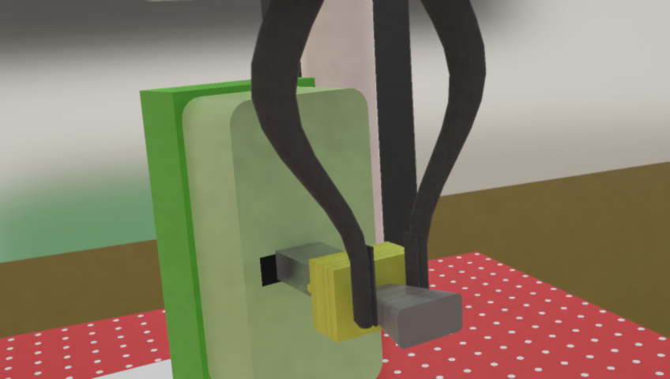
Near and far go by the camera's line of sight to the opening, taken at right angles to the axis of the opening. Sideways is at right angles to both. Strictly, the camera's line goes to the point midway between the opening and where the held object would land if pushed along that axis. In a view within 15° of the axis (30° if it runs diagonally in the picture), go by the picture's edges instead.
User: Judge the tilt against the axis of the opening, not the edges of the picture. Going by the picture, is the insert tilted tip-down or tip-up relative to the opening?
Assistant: tip-up
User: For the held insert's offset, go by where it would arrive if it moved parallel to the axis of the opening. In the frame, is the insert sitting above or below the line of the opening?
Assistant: Above
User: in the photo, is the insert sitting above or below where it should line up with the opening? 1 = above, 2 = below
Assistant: 1
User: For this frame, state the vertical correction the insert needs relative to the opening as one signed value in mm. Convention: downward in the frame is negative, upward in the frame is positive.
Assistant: -4 mm
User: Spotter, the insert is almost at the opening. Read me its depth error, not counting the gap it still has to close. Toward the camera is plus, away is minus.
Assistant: -4 mm
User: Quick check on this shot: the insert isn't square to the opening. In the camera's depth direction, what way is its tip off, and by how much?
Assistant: Away from the camera, 3°
